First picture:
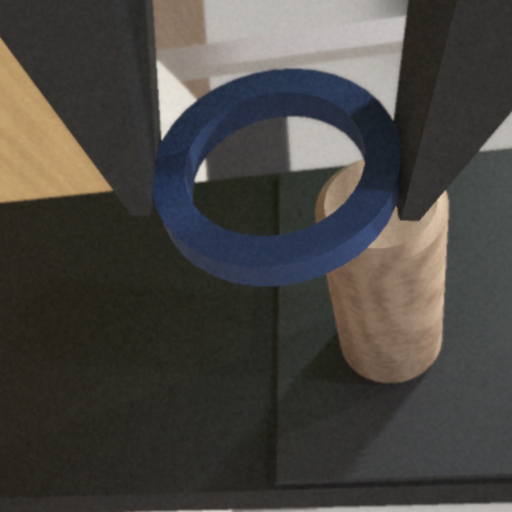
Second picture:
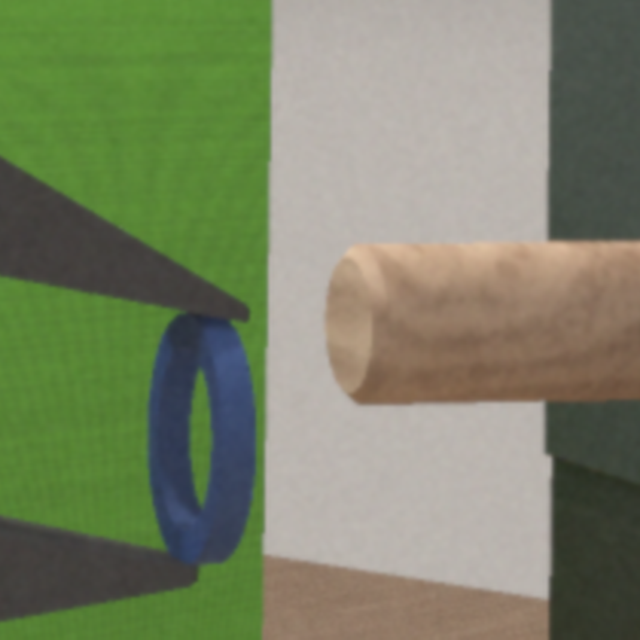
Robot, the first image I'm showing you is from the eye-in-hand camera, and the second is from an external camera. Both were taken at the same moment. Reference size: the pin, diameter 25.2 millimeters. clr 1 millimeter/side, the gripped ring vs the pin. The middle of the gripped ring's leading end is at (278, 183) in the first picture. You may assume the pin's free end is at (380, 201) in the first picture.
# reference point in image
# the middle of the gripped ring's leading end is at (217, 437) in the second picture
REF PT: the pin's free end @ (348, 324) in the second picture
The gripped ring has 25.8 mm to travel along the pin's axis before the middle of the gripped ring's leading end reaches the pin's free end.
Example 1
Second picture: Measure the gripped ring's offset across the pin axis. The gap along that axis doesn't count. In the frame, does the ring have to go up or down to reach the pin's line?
It has to go up in the frame.

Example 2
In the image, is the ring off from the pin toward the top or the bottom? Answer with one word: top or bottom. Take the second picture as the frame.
bottom

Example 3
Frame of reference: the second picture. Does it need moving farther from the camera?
Yes.
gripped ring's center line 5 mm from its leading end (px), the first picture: (273, 162)
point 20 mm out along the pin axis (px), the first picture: (374, 128)
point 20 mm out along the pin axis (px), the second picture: (226, 326)
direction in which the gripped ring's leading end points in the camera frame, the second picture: [0.95, 0.04, 0.31]
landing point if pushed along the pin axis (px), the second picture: (378, 433)
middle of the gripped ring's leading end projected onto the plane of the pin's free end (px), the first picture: (300, 271)
